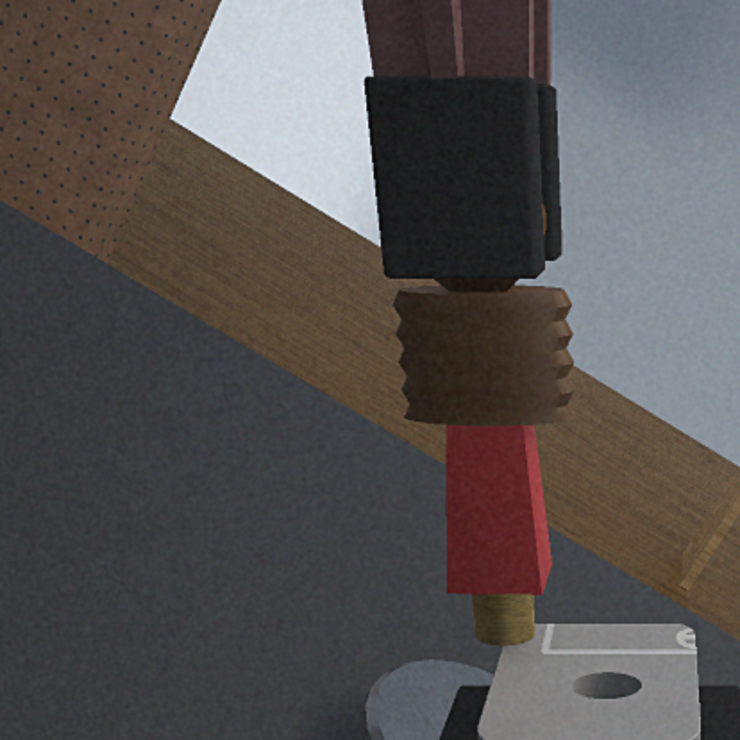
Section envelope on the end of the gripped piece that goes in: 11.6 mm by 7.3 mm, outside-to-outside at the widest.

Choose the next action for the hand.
Move the gripped piece 18.2 mm right and 16.0 mm toward the camera. Then slide it straight in.
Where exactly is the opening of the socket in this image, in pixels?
(606, 685)
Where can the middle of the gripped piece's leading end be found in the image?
(505, 636)
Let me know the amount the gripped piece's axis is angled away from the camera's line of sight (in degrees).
59°
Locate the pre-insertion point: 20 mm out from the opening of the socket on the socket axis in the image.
(604, 585)
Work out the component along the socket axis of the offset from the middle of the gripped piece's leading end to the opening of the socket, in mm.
2.1 mm
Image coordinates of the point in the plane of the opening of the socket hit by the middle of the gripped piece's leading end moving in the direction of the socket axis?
(505, 645)
